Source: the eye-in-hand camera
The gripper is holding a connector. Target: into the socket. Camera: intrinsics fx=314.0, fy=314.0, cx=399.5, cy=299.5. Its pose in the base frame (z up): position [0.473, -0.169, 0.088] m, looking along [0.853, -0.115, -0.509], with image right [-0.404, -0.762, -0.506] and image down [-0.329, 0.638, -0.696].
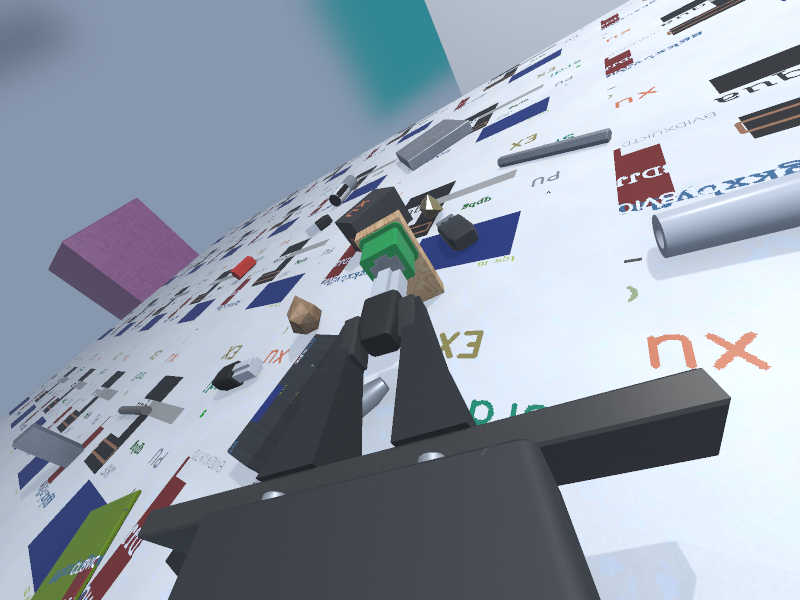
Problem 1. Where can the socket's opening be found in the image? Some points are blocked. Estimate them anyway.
[387, 269]
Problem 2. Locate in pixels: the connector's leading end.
[390, 279]
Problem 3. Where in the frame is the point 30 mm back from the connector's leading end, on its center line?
[381, 334]
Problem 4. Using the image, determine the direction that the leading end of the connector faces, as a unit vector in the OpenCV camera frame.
[0.07, -0.64, 0.77]
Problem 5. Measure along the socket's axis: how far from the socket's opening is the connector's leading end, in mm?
6.8 mm
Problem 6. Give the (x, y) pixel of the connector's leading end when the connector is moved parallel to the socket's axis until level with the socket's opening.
[391, 271]
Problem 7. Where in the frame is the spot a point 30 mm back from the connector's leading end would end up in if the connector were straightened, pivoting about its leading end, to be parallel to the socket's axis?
[387, 331]
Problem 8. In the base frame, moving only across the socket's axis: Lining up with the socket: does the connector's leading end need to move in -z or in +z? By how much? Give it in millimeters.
+z, 1.6 mm
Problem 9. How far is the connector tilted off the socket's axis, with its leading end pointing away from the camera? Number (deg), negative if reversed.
-4
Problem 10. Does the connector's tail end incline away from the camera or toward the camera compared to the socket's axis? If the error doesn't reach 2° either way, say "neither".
away
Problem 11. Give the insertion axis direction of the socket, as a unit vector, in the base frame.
[0.88, -0.48, 0.00]
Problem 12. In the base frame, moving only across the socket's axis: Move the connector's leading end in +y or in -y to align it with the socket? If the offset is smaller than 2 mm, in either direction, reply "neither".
neither
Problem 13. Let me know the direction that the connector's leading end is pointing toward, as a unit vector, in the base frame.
[0.83, -0.55, 0.02]
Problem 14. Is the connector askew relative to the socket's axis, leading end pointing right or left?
right
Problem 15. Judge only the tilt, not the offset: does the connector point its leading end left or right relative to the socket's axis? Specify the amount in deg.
right, 3°
